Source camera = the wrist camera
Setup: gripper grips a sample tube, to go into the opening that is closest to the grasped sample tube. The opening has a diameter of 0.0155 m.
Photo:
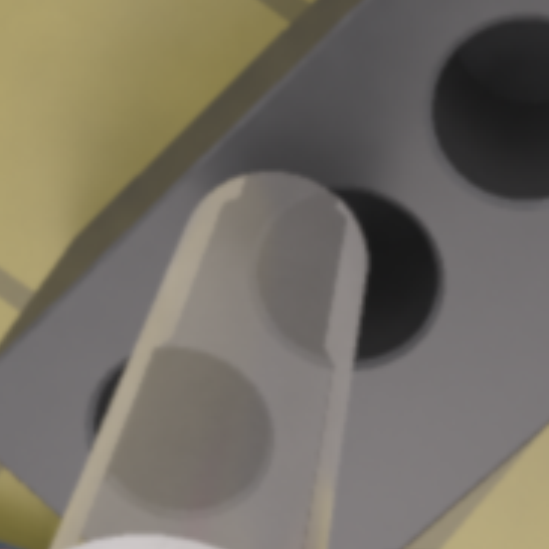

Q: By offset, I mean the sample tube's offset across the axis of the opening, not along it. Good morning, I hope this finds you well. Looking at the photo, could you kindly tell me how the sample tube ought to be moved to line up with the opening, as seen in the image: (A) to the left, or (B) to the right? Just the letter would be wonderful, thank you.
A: B
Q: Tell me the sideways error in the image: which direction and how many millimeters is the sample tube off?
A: Left, 6 mm
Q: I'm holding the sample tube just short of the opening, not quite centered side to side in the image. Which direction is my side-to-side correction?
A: Rightward.
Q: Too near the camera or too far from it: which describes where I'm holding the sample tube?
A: Too near the camera.
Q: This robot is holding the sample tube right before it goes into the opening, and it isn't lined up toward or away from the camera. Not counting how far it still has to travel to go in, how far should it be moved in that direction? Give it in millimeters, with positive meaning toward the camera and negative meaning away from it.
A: -2 mm
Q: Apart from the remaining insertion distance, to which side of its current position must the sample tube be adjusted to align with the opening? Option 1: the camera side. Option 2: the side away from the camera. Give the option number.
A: 2
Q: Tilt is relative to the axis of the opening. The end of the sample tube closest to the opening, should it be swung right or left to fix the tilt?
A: It should be swung right.
